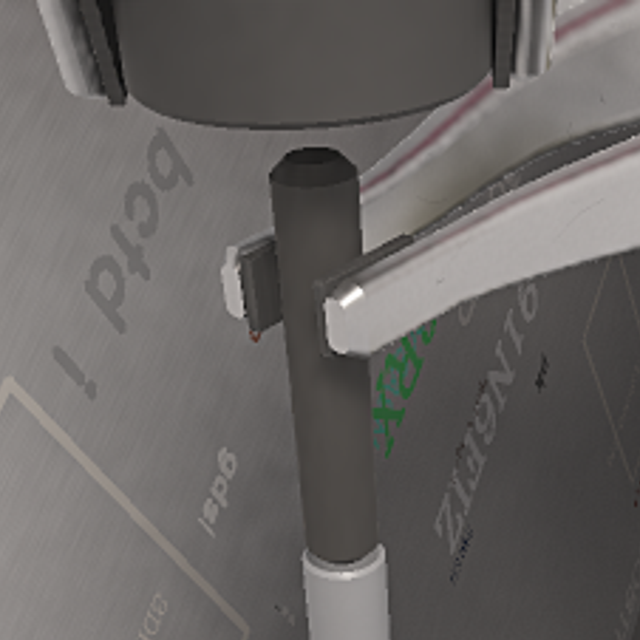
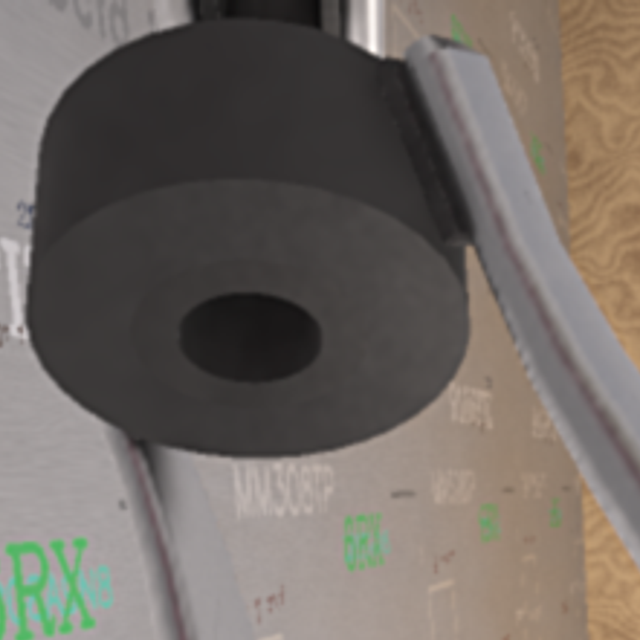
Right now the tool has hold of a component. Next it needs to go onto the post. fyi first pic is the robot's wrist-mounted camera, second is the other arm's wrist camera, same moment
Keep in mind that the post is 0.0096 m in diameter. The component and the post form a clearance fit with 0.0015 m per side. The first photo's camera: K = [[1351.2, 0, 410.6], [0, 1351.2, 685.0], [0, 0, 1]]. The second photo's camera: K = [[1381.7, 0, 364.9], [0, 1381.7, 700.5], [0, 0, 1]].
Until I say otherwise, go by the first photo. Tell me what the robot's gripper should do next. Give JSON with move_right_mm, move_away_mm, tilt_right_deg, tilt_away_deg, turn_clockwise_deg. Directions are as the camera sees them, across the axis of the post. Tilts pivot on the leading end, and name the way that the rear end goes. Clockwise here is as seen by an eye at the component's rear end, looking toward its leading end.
{"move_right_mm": -0.4, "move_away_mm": -3.0, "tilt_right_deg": 0, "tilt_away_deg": 0, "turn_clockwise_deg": 0}
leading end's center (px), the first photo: (309, 77)
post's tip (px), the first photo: (312, 155)
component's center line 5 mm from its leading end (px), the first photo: (305, 25)
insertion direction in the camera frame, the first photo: [0.03, 0.78, 0.62]
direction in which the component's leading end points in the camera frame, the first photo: [0.03, 0.78, 0.62]
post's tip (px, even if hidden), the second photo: (274, 145)
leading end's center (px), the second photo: (252, 186)
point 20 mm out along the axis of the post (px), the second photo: (273, 317)
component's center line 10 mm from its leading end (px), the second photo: (251, 275)
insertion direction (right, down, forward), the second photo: [-0.02, -0.92, 0.38]
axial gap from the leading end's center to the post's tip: 7.1 mm
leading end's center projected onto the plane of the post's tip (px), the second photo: (252, 127)
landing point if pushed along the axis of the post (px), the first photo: (314, 146)
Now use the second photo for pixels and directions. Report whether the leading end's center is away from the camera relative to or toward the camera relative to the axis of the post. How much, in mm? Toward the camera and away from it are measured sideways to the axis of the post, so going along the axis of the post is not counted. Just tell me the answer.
toward, 2.2 mm
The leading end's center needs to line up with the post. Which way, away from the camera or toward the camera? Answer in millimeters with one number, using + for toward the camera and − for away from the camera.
-2.2
